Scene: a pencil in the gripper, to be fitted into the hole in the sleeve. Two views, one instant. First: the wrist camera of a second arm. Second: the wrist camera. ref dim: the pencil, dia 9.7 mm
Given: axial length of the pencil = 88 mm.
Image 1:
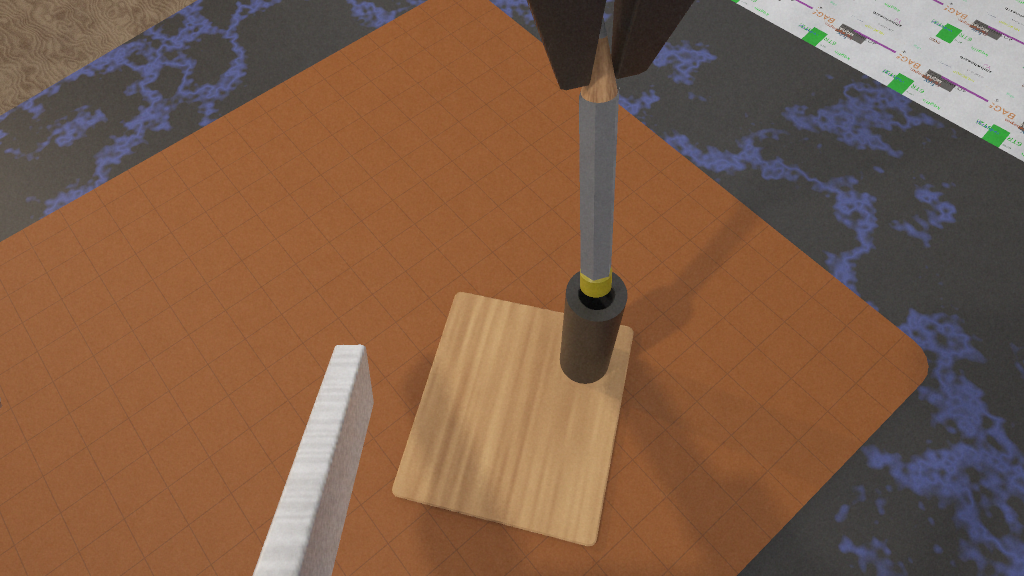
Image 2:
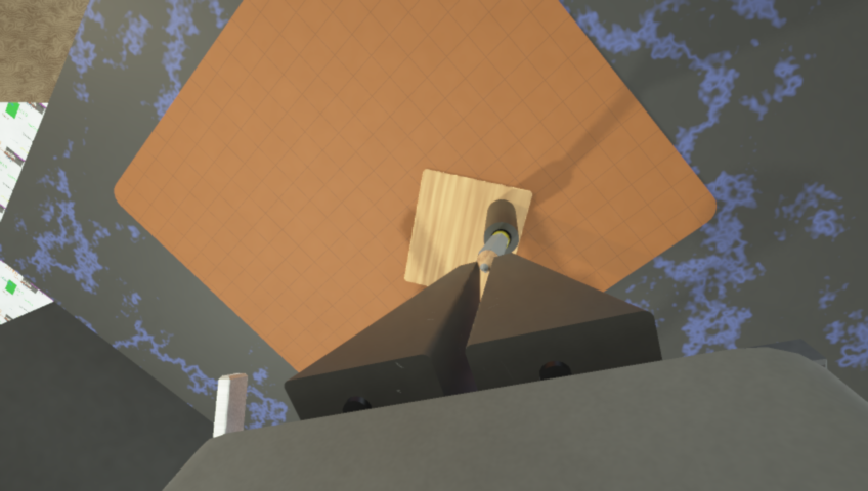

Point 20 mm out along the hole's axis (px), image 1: [602, 261]
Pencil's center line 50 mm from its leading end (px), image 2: [492, 253]
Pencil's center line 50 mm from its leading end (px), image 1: [597, 160]
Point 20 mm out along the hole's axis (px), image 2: [501, 251]
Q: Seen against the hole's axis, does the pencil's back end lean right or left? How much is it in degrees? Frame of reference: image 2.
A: Left, 3.5°
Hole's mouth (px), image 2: [501, 239]
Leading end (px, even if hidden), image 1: [595, 287]
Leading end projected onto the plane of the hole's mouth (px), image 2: [500, 238]
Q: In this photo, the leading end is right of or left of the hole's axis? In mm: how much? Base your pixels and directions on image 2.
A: Left, 0.5 mm
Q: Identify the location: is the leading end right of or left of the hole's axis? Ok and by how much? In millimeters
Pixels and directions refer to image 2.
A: Left, 0.5 mm
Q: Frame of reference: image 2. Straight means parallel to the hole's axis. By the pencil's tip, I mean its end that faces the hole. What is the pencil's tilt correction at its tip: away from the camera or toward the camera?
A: The tip needs 11.7° toward the camera.
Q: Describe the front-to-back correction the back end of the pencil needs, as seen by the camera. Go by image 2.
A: Leaning away from the camera
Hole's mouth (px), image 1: [596, 293]
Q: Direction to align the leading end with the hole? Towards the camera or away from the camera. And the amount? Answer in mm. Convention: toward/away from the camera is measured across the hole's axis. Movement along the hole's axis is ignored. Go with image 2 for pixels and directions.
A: Away, 0.5 mm
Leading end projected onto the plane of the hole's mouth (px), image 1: [594, 292]
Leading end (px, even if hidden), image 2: [500, 240]
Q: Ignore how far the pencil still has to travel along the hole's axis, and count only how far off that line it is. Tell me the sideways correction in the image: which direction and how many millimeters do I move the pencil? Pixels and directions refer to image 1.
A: Right, 0.6 mm
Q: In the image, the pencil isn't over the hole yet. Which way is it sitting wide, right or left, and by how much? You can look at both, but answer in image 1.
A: Left, 0.6 mm
